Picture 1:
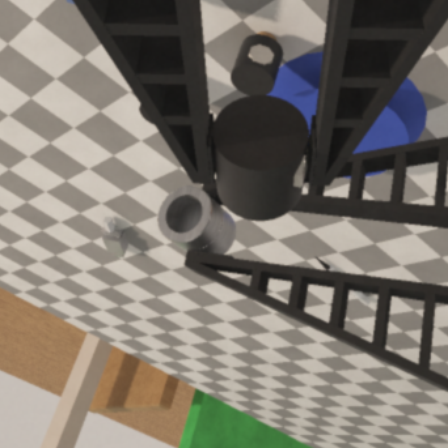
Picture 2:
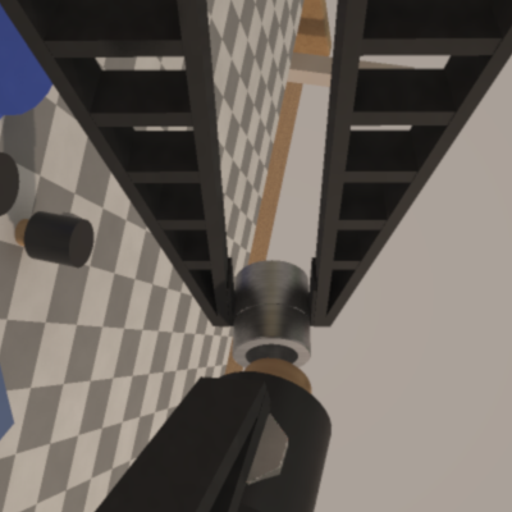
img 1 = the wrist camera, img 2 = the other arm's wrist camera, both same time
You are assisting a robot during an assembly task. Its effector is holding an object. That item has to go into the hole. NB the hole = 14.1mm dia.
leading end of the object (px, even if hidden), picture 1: (259, 200)
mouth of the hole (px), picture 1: (183, 213)
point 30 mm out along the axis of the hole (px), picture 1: (142, 181)
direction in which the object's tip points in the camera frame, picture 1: [-0.01, 0.59, 0.81]
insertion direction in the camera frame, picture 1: [0.32, 0.40, 0.86]
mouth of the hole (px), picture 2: (271, 356)
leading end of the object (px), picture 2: (277, 382)
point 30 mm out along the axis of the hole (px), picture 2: (271, 469)
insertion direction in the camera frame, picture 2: [0.01, -0.84, 0.54]
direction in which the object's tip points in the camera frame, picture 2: [0.26, -0.63, 0.73]
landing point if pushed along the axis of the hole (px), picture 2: (277, 277)
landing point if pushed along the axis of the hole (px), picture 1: (283, 226)
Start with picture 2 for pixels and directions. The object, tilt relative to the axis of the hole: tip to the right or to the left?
right
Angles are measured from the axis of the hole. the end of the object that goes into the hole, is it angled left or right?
right
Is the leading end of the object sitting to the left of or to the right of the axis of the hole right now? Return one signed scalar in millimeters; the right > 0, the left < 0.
1
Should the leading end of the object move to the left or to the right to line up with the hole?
left
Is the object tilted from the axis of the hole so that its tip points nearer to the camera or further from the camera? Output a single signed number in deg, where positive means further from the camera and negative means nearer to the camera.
17
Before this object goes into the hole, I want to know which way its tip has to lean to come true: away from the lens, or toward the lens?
Toward the lens
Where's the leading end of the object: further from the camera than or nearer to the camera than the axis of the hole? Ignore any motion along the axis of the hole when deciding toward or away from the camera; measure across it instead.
nearer
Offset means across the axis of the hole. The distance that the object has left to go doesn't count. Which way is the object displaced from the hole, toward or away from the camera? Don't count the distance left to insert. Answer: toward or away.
toward
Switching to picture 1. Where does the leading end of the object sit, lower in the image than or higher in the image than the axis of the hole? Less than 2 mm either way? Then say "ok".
lower
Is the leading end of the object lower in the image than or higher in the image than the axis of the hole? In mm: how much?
9 mm lower
